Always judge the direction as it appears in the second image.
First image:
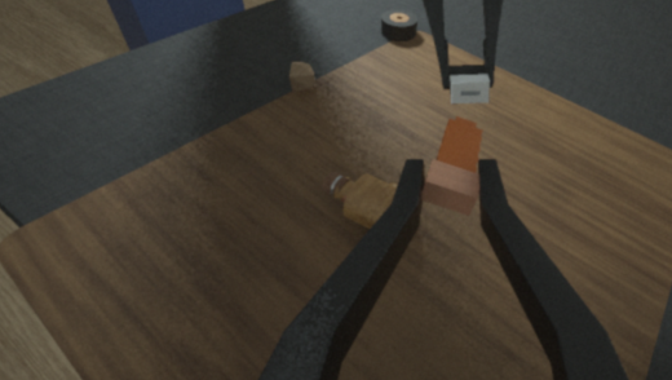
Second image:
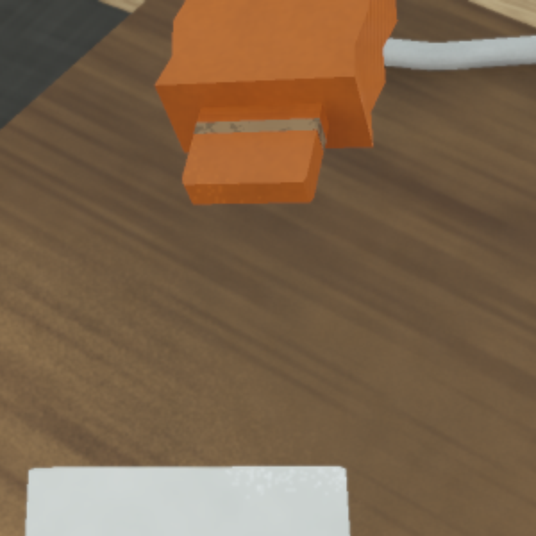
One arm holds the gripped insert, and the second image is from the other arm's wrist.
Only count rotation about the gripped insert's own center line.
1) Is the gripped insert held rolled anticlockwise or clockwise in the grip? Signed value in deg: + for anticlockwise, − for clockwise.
+18
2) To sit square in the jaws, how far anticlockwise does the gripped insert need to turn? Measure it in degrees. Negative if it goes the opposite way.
-18
